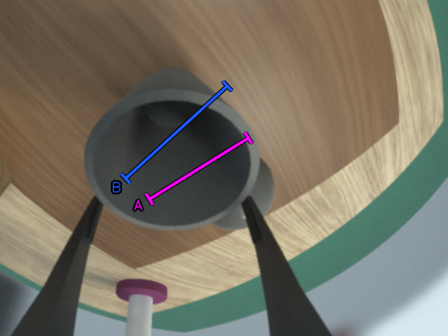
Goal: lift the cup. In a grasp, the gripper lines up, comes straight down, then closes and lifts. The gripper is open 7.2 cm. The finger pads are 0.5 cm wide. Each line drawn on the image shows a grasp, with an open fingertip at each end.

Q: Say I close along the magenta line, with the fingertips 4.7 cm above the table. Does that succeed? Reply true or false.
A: false
